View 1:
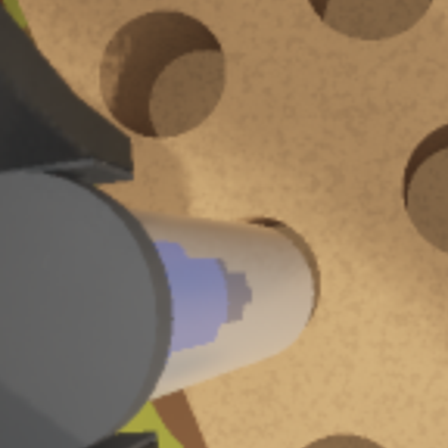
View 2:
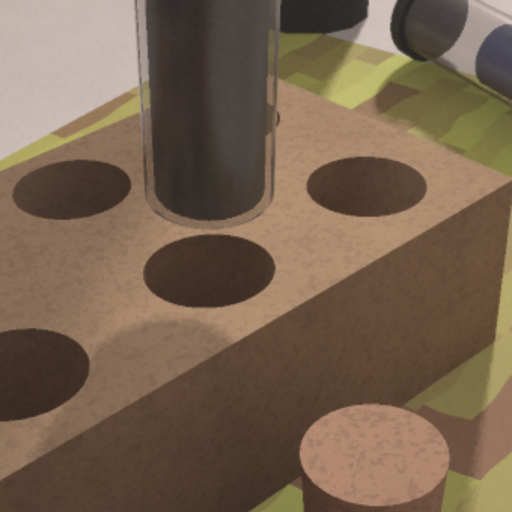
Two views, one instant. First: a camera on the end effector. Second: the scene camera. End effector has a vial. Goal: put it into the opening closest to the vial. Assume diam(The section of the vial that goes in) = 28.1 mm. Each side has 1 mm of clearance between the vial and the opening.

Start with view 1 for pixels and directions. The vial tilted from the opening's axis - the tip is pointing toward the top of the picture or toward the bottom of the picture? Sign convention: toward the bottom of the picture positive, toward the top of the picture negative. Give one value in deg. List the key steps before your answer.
Tip at (247,292)
50 mm back along its center line: (168,300)
If it were straight, that would be at (195,296)
The difference has a component of 4.9 px toward the bottom of the picture
At about 6.22 px/mm, that's 4.9 / 6.22 = 0.8 mm
Its rear end leans asin(0.8 / 50) = 1° that way, so its tip points toward the top of the picture
Final answer: -1

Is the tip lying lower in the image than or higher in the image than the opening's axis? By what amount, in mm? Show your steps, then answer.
Tip at (247,292), opening at (253,283)
Gap along the axis ≈ 18.1 mm
Pushed straight in, it lands at (261,291)
Its miss has a component of 7.6 px toward the bottom of the picture
Scale that way ≈ 4.51 px/mm
Offset = 7.6 / 4.51 = 1.7 mm
Final answer: Lower, 1.7 mm

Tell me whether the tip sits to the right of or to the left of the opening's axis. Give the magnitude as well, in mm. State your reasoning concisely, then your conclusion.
Tip at (247,292), opening at (253,283)
Gap along the axis ≈ 18.1 mm
Pushed straight in, it lands at (261,291)
Its miss has a component of 7.1 px to the right
Scale that way ≈ 4.45 px/mm
Offset = 7.1 / 4.45 = 1.6 mm
Final answer: Right, 1.6 mm

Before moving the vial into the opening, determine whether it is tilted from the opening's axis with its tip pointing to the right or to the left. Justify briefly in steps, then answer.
Tip at (247,292)
50 mm back along its center line: (168,300)
If it were straight, that would be at (195,296)
The difference has a component of 26.8 px to the left
At about 6.07 px/mm, that's 26.8 / 6.07 = 4.4 mm
Its rear end leans asin(4.4 / 50) = 5° that way, so its tip points to the right
Final answer: Right
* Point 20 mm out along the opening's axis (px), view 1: (238,283)
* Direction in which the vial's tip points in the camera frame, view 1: [0.36, -0.08, 0.93]
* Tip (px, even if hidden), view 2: (209,194)
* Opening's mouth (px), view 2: (209,269)
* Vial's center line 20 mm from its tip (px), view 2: (208,114)
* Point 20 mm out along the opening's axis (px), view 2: (204,192)
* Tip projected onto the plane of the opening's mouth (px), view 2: (214,264)
